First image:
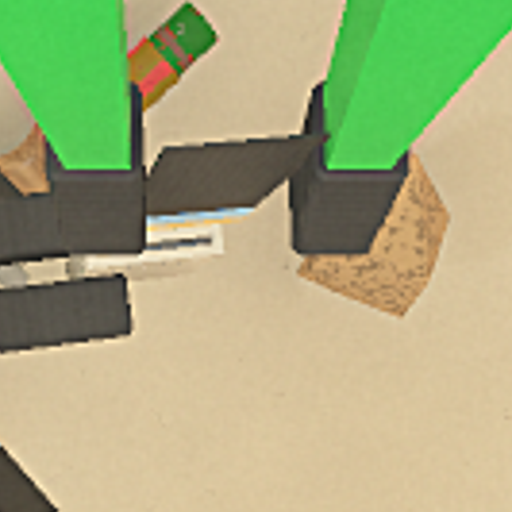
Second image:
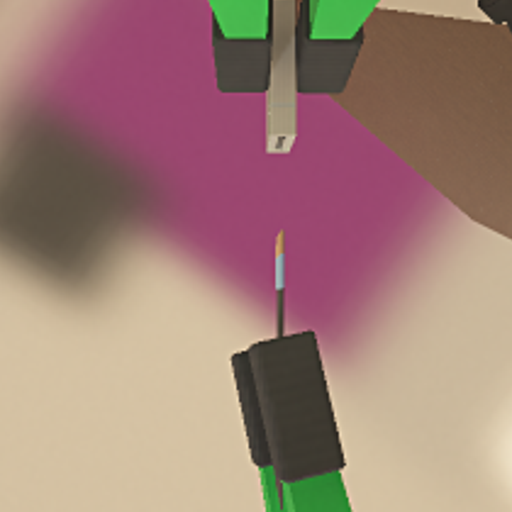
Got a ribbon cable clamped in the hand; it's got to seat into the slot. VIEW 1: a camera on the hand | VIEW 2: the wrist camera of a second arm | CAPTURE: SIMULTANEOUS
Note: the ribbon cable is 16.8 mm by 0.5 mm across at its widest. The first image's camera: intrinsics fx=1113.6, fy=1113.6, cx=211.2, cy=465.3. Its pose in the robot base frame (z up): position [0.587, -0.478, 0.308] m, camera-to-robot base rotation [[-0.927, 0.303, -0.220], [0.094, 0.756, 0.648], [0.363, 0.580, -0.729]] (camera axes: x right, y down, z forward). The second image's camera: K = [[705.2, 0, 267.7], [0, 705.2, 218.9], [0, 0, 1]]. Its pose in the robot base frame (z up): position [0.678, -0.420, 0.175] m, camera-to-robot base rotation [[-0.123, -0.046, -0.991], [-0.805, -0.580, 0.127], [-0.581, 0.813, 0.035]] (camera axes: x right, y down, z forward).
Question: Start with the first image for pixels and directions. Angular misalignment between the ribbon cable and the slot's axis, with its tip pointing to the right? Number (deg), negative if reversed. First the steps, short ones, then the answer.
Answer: Tip at [177, 226]
30 mm back along its center line: [219, 178]
If it were straight, that would be at [236, 175]
The difference has a component of 17.0 px to the left
At about 9.11 px/mm, that's 17.0 / 9.11 = 1.9 mm
Its rear end leans asin(1.9 / 30) = 4° that way, so its tip points to the right
Final answer: 4
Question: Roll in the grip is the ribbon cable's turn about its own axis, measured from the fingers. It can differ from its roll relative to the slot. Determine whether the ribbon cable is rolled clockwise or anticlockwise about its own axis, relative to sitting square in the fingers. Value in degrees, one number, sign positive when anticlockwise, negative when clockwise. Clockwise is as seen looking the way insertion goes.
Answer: 7
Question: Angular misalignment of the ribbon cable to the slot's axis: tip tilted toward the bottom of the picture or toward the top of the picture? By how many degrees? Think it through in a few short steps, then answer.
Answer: Tip at [177, 226]
30 mm back along its center line: [219, 178]
If it were straight, that would be at [236, 175]
The difference has a component of 3.6 px toward the bottom of the picture
At about 9.47 px/mm, that's 3.6 / 9.47 = 0.4 mm
Its rear end leans asin(0.4 / 30) = 1° that way, so its tip points toward the top of the picture
Final answer: up, 1°
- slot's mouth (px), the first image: [155, 245]
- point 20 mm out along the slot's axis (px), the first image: [184, 221]
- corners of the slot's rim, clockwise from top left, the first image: [96, 248], [211, 235], [212, 243], [97, 256]
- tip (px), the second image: [279, 234]
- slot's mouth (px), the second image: [280, 144]
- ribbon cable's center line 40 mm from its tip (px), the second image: [279, 458]
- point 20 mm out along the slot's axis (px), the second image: [280, 252]
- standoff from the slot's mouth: 16.7 mm
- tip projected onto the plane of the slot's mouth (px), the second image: [280, 144]
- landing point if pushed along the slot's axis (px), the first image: [153, 246]
